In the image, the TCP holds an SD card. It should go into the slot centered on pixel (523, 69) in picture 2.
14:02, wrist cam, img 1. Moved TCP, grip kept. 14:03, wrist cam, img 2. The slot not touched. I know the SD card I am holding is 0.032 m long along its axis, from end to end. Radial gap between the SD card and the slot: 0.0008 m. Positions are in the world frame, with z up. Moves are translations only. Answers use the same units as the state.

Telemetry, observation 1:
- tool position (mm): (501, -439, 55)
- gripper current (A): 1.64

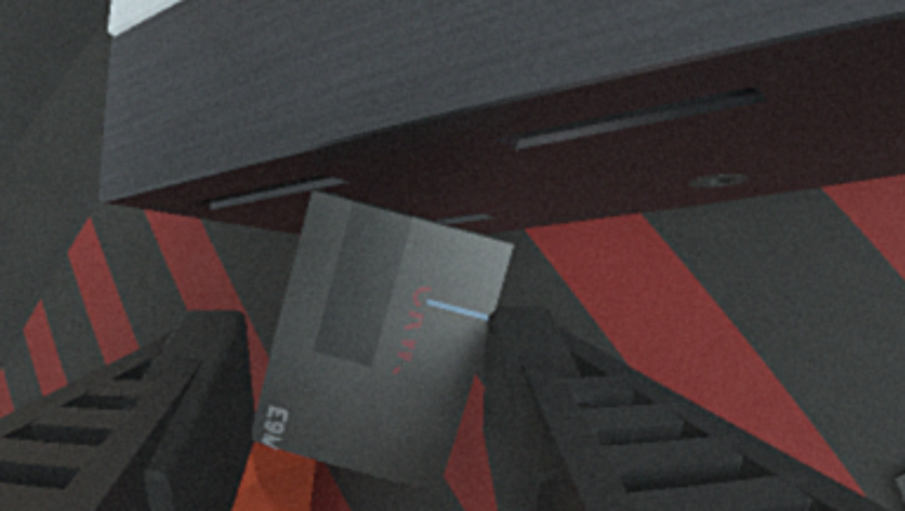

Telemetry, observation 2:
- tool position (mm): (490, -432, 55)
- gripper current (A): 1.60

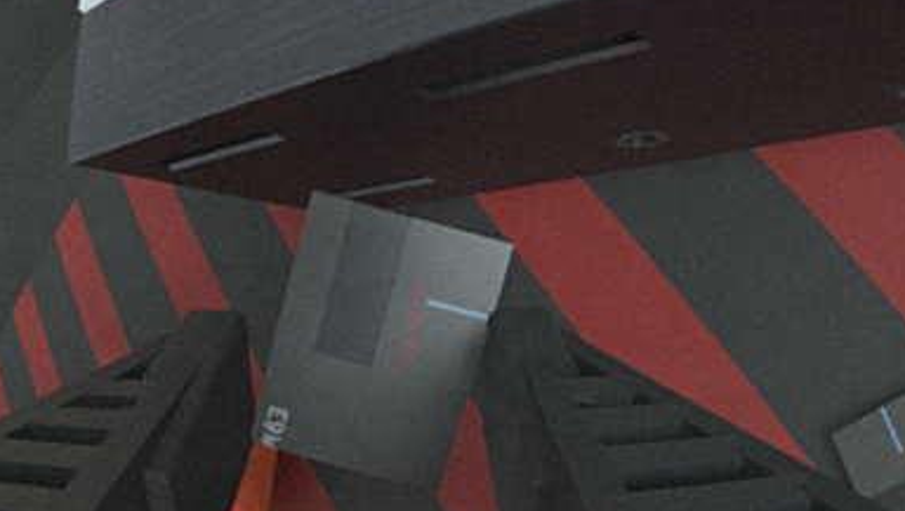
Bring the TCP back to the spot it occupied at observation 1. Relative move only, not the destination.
(11, -7, 0)

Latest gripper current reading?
1.60 A
